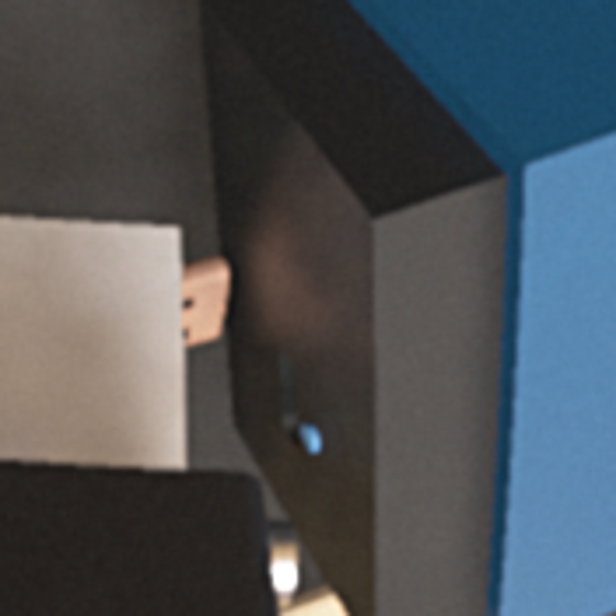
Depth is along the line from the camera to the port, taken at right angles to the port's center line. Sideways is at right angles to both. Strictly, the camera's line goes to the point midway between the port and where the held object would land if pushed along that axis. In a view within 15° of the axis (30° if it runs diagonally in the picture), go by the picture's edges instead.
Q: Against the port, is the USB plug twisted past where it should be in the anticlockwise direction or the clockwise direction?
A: clockwise
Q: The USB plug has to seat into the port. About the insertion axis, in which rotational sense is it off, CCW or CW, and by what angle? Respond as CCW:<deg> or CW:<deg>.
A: CW:11
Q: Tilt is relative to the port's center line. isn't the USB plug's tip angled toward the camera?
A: no
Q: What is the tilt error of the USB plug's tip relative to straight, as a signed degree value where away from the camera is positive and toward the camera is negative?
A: +7°
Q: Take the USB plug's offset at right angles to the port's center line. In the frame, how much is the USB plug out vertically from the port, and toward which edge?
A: 9.0 mm, toward the top edge
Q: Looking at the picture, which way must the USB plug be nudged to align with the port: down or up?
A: Down
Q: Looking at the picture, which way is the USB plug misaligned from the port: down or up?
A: Up
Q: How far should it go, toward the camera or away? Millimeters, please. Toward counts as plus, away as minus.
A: +3.3 mm
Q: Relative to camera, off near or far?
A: Far
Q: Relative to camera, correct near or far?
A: Near
